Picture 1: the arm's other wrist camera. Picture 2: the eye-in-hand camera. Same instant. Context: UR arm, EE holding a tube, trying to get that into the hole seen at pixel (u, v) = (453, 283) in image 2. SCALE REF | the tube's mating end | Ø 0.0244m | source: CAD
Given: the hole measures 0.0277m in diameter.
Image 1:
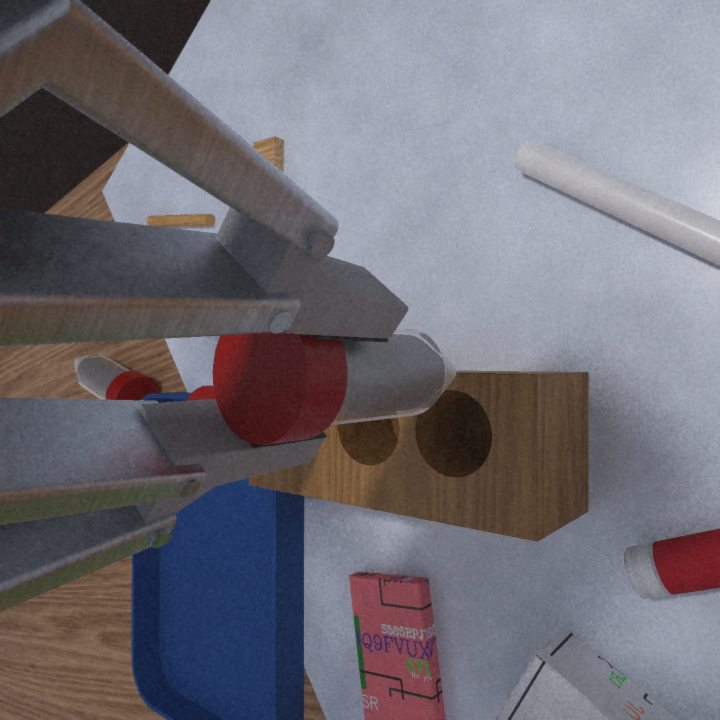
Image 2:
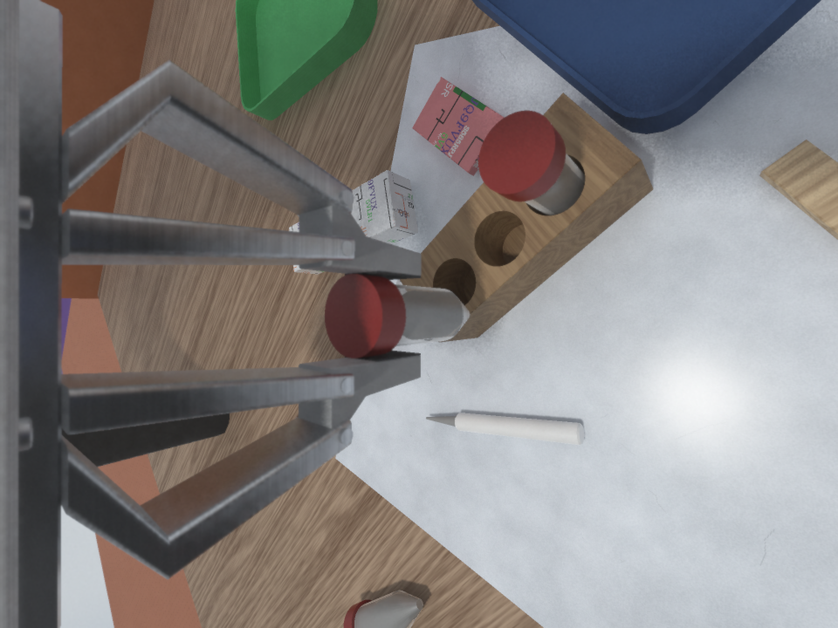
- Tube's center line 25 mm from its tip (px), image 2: (436, 314)
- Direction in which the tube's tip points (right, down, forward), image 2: [0.61, 0.00, 0.79]

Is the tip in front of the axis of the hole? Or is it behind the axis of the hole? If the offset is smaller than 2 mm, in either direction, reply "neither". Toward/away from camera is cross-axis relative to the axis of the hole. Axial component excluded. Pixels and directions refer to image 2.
In front
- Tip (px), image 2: (464, 314)
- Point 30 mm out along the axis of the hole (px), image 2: (419, 280)
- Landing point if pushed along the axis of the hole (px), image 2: (470, 314)
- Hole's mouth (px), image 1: (451, 433)
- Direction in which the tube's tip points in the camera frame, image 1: [0.63, 0.01, 0.78]
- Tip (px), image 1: (447, 371)

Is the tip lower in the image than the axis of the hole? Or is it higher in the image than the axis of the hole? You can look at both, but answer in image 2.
Lower

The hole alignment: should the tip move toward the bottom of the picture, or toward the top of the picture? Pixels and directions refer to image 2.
Up

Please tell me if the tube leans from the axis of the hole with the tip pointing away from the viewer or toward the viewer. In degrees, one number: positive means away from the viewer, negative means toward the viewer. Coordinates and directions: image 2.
0
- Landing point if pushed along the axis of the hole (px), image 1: (457, 371)
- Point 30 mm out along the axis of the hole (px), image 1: (397, 443)
